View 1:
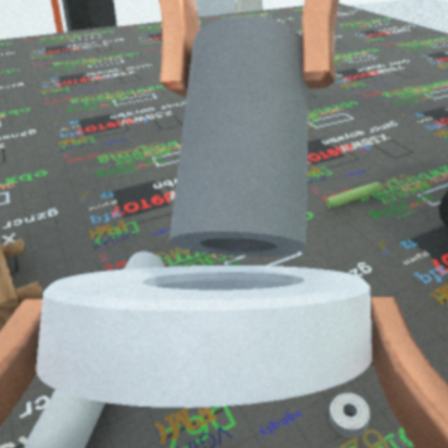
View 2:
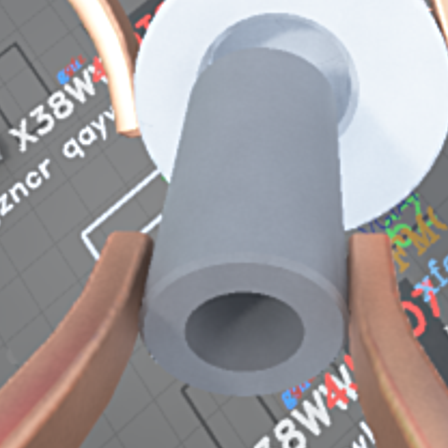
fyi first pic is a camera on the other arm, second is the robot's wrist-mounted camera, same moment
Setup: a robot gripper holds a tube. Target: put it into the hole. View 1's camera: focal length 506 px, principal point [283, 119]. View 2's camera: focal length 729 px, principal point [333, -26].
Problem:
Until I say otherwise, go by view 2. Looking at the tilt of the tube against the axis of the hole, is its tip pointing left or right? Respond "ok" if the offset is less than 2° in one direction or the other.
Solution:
left

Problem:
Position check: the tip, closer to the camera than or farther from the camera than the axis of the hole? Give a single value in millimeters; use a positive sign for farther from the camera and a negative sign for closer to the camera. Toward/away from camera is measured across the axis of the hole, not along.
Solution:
1.8

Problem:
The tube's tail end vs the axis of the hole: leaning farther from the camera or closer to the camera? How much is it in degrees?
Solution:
12° farther

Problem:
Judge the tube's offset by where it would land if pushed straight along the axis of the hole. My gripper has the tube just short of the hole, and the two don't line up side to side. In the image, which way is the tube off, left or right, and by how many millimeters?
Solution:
Left, 3.0 mm

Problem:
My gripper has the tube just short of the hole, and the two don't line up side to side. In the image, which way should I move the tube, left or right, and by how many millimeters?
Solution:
Right, 3.0 mm

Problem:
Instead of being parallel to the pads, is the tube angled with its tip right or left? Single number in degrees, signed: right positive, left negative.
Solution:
-1
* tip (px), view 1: [238, 245]
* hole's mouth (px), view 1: [224, 279]
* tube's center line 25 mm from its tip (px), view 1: [244, 157]
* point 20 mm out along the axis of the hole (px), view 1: [226, 202]
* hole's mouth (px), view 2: [277, 90]
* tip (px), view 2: [262, 109]
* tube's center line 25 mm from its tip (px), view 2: [257, 181]
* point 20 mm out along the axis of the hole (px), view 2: [272, 125]
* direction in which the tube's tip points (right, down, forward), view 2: [-0.04, -0.45, 0.89]
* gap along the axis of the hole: 8.8 mm
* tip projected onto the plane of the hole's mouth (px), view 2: [265, 95]
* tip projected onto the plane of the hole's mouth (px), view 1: [237, 279]
